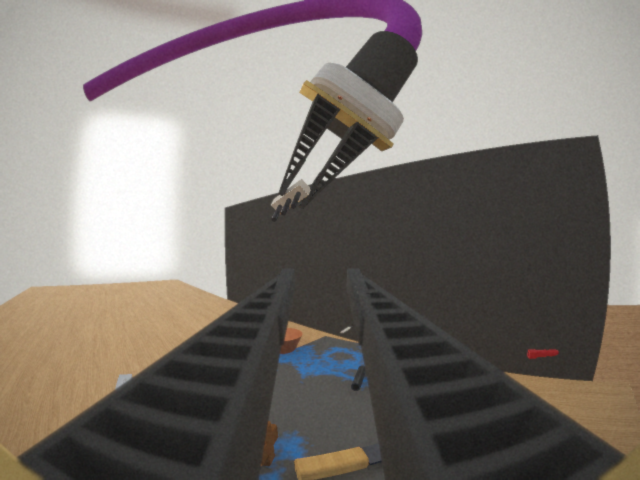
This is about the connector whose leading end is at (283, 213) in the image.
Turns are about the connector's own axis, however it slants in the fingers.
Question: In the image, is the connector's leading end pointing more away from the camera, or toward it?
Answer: toward
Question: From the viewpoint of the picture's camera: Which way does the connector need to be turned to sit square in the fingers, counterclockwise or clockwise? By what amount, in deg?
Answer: 15° counterclockwise
